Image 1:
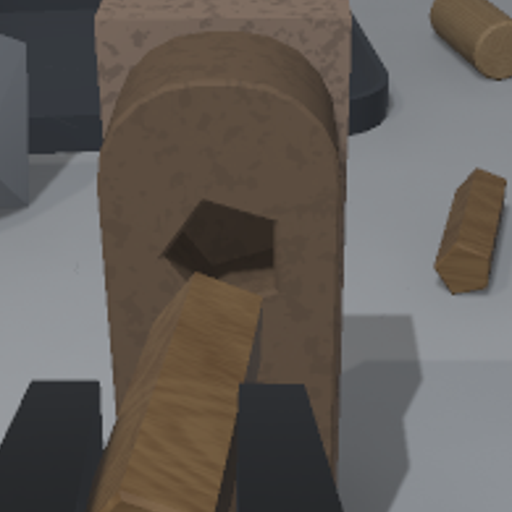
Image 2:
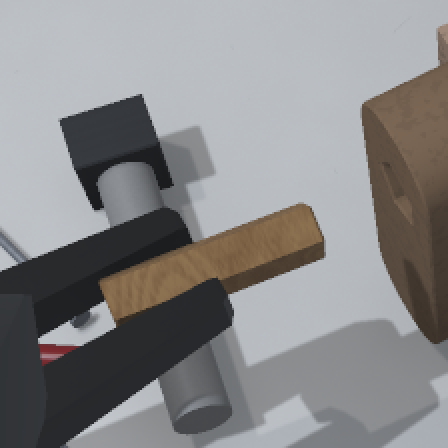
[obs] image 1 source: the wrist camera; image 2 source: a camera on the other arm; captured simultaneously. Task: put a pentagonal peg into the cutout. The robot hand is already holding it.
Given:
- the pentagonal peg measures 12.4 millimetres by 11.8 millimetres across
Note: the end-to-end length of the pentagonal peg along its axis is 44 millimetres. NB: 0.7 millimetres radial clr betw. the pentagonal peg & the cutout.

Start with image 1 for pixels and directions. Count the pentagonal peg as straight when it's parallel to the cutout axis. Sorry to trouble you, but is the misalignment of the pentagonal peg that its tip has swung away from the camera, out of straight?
Yes
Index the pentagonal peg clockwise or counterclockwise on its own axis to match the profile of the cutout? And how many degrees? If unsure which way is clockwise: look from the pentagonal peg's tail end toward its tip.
counterclockwise, 2 degrees
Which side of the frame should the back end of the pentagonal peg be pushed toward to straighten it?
Right
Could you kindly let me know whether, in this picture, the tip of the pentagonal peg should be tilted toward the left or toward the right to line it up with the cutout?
The tip should be tilted toward the left.
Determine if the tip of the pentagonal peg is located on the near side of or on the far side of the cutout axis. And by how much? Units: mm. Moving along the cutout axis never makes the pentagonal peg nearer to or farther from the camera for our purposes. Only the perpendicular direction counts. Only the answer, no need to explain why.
near side, 0.9 mm
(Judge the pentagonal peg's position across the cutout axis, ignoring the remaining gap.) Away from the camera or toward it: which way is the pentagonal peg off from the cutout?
toward
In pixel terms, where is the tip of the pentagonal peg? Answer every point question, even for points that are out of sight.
(214, 323)
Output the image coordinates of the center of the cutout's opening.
(224, 258)
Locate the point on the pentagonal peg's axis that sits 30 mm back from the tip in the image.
(172, 467)
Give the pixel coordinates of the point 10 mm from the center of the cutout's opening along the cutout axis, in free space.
(221, 296)
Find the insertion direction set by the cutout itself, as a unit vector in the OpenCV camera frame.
[0.02, -0.56, 0.83]
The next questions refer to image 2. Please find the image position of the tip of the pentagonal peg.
(315, 227)
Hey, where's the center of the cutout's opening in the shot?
(397, 191)
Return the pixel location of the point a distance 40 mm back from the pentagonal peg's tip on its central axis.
(128, 298)
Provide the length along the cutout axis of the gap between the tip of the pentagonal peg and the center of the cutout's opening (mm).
18.4 mm
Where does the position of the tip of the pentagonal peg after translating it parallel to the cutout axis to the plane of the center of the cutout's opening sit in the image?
(395, 187)
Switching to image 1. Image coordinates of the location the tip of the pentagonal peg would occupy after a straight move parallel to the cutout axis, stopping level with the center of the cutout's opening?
(221, 250)
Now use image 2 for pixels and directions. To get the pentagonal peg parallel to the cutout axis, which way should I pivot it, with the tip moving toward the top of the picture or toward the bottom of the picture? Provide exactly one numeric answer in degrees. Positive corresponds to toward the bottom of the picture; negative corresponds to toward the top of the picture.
-5
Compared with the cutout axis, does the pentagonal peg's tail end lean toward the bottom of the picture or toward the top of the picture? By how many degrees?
up, 5 degrees
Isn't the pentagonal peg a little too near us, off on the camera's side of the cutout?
Yes
